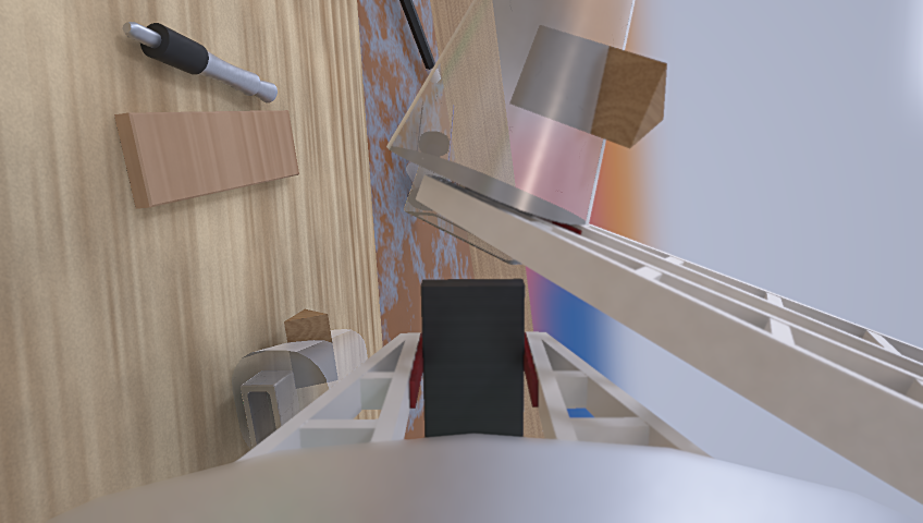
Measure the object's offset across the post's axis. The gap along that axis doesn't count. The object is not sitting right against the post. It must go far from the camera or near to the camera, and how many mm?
Near to the camera, by 1.7 mm.
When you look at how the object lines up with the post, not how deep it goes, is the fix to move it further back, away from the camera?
No
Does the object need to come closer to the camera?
Yes.
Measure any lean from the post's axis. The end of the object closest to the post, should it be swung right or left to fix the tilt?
It should be swung right.
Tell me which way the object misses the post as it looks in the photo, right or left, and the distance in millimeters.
Left, 0.8 millimeters
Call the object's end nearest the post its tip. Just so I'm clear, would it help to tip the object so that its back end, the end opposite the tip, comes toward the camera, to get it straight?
No
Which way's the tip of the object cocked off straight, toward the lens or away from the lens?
Away
